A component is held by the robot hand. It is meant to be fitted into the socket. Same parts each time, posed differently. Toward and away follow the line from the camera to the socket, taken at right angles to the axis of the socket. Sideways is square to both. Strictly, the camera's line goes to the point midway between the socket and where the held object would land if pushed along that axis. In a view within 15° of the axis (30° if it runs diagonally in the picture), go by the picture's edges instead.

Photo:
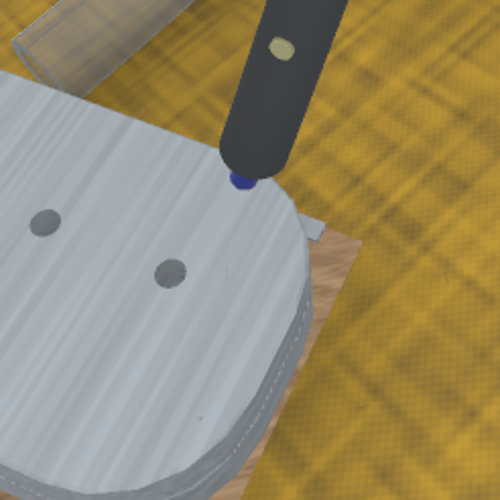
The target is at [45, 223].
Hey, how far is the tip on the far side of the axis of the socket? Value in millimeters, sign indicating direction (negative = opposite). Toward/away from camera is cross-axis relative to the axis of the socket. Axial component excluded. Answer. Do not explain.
-11

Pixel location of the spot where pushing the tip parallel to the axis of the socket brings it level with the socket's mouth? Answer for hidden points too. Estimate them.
[251, 225]

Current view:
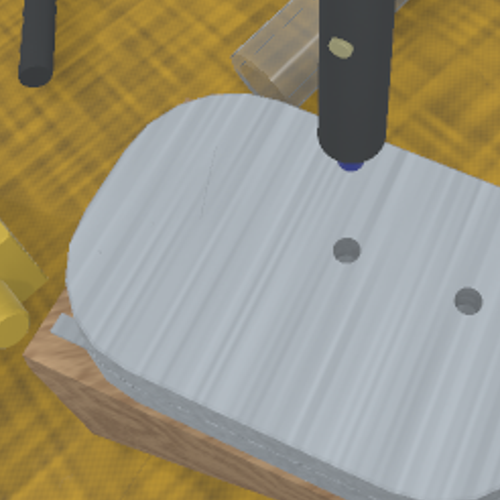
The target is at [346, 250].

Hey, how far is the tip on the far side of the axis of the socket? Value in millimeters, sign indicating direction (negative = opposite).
0

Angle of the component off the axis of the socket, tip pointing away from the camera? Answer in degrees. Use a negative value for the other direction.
0.0

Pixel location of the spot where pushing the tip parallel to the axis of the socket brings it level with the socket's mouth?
[346, 250]
